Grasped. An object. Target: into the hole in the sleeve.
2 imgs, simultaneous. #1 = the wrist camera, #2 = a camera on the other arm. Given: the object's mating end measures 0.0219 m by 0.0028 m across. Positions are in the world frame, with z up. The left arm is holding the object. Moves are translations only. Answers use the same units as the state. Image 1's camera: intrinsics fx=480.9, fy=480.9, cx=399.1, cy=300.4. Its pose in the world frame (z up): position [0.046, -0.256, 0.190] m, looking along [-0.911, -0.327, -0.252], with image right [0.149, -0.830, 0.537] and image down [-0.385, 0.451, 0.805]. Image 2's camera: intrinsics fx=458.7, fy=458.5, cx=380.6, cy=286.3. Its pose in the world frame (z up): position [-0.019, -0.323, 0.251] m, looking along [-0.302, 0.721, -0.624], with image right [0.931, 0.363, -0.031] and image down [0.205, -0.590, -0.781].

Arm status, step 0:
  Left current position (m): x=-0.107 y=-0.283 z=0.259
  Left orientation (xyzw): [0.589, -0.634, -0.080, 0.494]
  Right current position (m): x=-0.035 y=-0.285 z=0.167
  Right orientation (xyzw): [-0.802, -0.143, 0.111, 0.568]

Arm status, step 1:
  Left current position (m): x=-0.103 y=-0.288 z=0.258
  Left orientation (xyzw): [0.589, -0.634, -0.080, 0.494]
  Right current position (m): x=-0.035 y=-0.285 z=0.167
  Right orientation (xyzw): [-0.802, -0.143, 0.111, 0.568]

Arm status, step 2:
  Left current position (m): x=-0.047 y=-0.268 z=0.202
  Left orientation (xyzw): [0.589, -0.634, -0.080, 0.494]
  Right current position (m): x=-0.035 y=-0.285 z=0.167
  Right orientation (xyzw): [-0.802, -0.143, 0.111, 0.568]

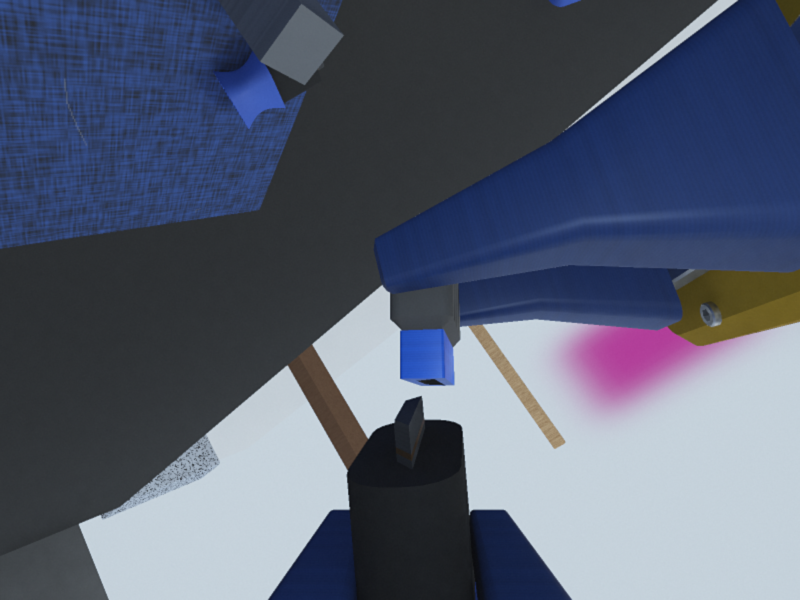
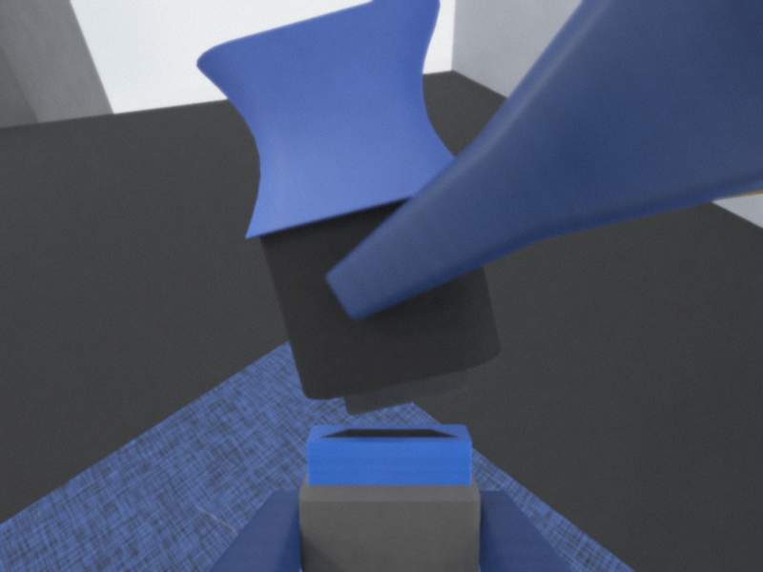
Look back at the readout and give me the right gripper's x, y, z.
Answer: x=-0.035 y=-0.285 z=0.167
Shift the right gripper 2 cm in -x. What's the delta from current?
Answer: x=-0.020 y=0.000 z=0.000
